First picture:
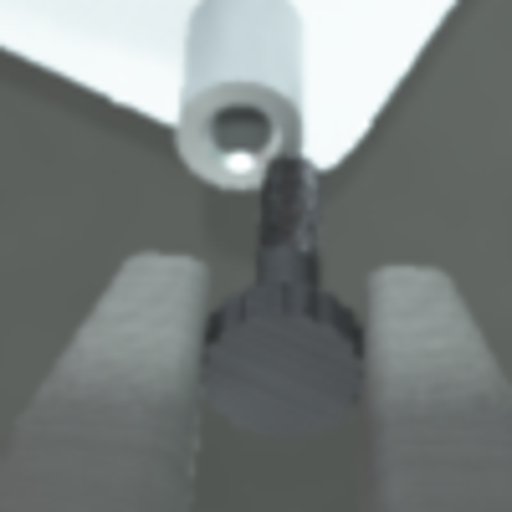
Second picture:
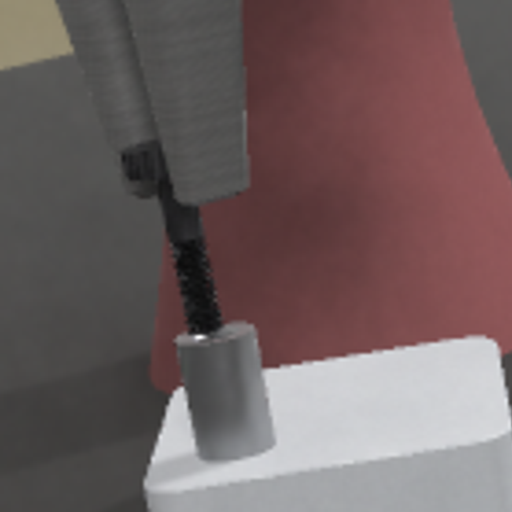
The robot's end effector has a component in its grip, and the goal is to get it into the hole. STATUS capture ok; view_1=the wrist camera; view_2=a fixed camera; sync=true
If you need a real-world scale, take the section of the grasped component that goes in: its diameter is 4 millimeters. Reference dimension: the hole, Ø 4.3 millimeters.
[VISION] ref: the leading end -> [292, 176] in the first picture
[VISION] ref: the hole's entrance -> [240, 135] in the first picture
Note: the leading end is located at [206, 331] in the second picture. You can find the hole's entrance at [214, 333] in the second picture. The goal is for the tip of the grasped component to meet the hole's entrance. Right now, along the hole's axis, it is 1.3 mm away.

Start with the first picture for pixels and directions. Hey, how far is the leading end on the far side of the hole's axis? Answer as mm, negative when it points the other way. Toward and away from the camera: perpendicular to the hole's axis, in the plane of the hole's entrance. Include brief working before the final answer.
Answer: The first picture: leading end at [292, 176], hole at [240, 135]
The second picture: leading end at [206, 331], hole at [214, 333]
Let g be the gap along the axis, d the offset away from the first picture's camera, and s the offset to the right in the first picture
s ≈ 3.5 mm
In the first picture it looks 2.5 mm out along the axis: 0.56 g + 0.83 d - 0.02 s = 2.5
In the second picture it looks 0.4 mm out along the axis: 0.98 g - 0.08 d - 0.2 s = 0.4
Solving: g = 1.3 mm, d = 2.2 mm
So: +2.2
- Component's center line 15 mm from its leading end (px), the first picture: [285, 321]
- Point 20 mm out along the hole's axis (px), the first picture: [231, 329]
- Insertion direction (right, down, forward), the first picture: [0.01, -0.48, 0.88]
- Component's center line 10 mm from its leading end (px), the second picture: [186, 238]
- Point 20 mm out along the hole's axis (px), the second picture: [178, 148]
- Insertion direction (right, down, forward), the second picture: [0.15, 0.94, 0.30]
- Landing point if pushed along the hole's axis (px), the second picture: [208, 343]
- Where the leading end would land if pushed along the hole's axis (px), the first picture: [292, 164]
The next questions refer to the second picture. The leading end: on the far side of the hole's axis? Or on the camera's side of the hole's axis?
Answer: Camera's side
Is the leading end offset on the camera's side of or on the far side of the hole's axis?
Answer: Camera's side
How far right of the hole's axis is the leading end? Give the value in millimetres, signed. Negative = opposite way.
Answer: -0.8
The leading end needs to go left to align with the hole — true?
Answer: No
